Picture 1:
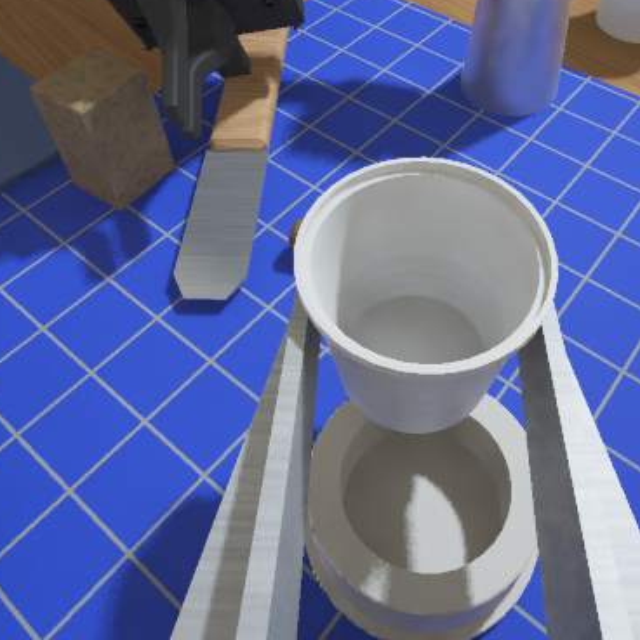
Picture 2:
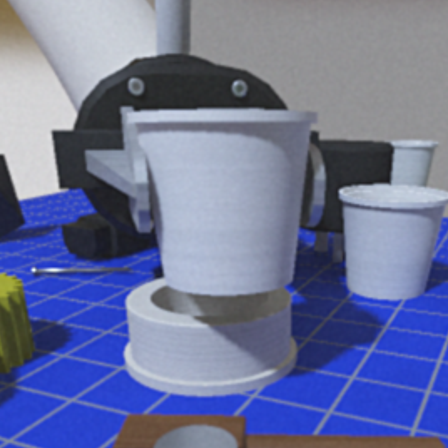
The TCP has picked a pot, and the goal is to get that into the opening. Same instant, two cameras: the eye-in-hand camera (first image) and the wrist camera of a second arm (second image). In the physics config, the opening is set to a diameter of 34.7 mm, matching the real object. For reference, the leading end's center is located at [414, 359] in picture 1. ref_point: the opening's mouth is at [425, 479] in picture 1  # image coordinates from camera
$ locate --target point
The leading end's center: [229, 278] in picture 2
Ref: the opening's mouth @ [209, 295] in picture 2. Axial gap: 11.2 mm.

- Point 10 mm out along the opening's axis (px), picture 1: [428, 460]
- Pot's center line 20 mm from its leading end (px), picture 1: [419, 310]
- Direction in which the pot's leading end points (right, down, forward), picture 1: [0.00, 0.61, 0.79]
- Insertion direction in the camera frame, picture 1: [0.00, 0.66, 0.75]
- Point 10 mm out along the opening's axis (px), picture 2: [208, 262]
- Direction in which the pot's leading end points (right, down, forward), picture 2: [0.01, 0.93, 0.37]
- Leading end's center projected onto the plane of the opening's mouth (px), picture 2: [230, 319]
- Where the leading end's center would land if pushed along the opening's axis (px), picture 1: [412, 384]
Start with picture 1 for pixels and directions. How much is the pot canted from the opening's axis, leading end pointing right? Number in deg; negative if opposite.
0
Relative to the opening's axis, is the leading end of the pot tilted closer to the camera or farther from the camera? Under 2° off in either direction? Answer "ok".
Farther
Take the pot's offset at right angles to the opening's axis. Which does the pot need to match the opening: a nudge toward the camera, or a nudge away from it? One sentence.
It needs a nudge toward the camera.
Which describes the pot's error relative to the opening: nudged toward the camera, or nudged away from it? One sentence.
It's nudged away from the camera.
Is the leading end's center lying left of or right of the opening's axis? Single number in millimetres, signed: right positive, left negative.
-5.0
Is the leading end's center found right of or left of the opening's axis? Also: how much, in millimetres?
5.0 mm left
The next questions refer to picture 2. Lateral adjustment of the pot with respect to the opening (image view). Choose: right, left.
Left
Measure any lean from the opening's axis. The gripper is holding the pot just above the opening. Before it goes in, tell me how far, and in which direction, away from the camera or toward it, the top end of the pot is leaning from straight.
4 degrees, away from the camera
